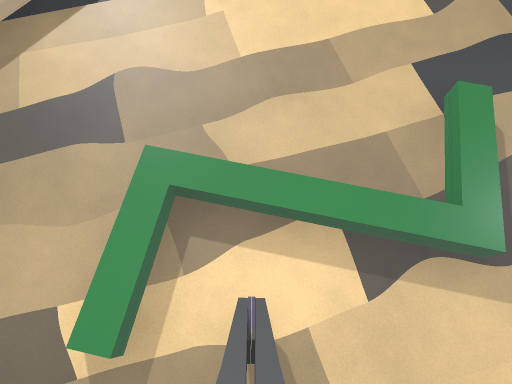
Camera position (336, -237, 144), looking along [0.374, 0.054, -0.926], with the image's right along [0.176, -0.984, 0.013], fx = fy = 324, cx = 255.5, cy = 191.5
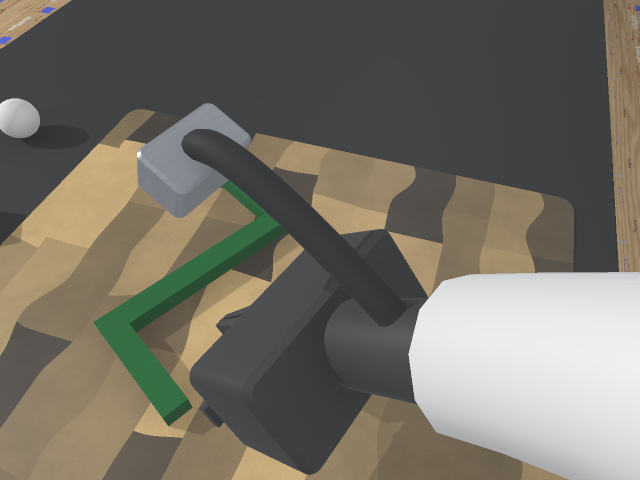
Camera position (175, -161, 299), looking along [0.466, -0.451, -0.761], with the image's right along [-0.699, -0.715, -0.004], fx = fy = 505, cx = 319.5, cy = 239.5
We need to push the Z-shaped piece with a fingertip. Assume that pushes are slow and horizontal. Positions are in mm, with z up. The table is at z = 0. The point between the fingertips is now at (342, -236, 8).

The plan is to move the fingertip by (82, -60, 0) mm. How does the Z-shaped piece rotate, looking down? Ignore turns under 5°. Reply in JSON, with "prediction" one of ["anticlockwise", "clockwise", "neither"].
{"prediction": "anticlockwise"}

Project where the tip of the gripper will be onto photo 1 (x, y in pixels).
(406, 152)

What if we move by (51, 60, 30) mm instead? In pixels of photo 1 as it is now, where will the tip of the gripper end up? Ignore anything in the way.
(118, 132)
